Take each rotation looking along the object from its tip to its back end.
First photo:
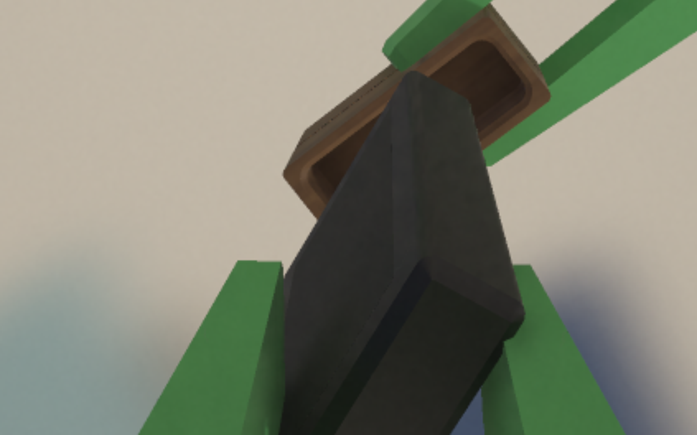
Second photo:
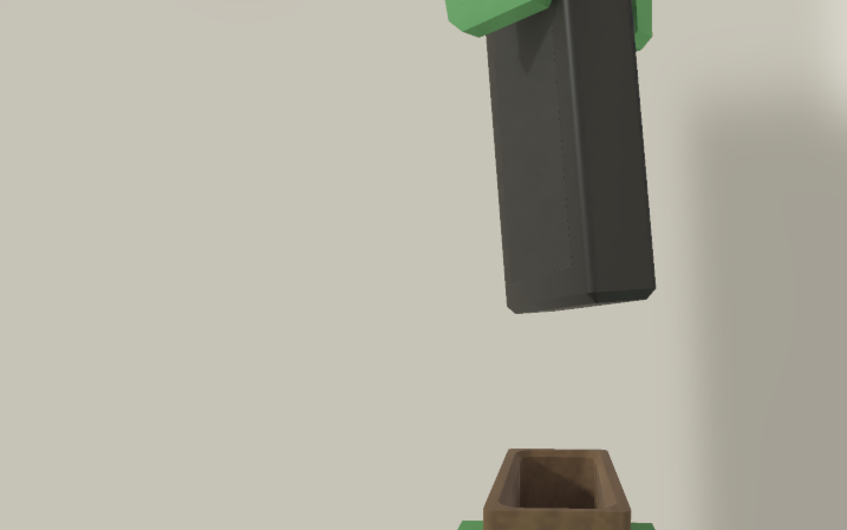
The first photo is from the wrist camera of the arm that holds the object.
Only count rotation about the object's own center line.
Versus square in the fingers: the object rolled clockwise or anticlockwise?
anticlockwise

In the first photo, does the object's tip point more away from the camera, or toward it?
away
